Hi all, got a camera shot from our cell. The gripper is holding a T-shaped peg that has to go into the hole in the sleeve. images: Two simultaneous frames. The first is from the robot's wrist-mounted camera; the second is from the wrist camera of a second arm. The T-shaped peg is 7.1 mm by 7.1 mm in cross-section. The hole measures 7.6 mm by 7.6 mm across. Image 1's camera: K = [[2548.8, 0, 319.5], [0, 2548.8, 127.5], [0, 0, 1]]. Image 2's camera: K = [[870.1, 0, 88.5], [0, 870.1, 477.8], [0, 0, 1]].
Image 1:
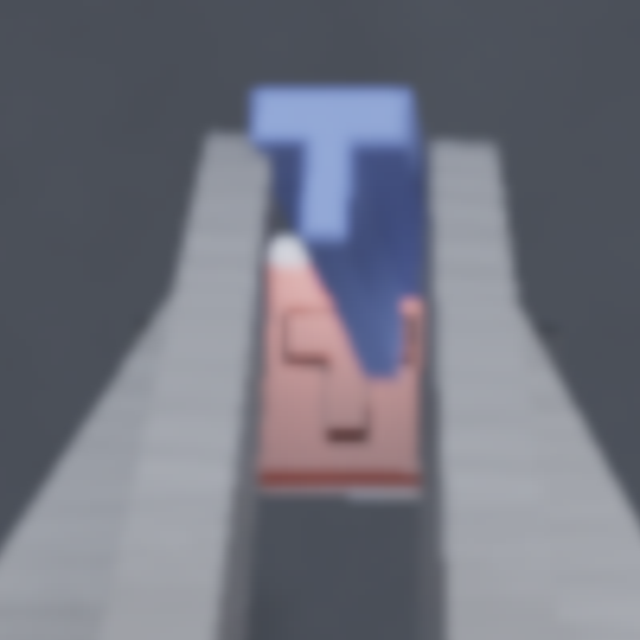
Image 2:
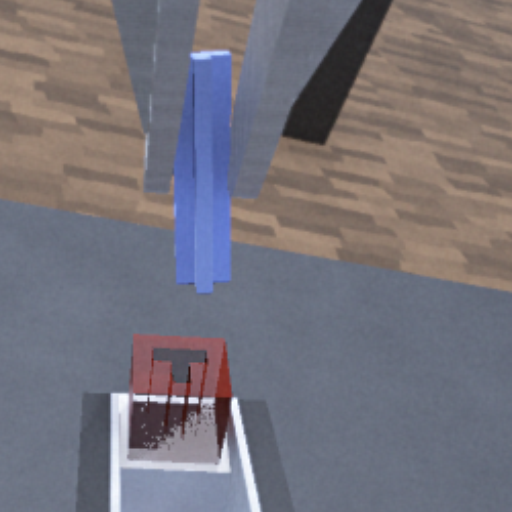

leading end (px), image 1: (385, 318)
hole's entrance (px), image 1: (347, 378)
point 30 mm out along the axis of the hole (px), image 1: (347, 410)
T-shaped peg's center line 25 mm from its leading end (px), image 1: (333, 181)
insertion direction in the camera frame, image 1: [0.01, 0.05, 1.00]
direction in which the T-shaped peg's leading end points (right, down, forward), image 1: [0.12, 0.32, 0.94]
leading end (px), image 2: (203, 286)
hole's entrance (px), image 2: (181, 364)
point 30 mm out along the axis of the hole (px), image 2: (209, 156)
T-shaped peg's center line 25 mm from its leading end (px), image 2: (201, 82)
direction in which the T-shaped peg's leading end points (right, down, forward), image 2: [0.07, 0.87, 0.48]
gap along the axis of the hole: 0.0102 m
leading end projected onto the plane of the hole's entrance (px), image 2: (194, 348)
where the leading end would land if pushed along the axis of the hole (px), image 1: (383, 313)

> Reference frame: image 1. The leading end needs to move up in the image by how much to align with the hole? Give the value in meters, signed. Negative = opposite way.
-0.0039

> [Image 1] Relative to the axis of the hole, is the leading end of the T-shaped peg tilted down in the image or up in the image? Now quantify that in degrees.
down, 16 degrees

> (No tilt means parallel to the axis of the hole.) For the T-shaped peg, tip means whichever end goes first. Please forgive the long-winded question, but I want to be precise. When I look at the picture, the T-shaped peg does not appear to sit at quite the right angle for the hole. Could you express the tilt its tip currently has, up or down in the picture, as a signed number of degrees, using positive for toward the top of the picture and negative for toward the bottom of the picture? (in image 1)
-16°

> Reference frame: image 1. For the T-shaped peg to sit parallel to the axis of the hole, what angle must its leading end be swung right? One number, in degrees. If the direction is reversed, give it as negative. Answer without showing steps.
-6

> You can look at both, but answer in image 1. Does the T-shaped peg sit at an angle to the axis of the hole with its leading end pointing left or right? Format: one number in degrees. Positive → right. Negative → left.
6
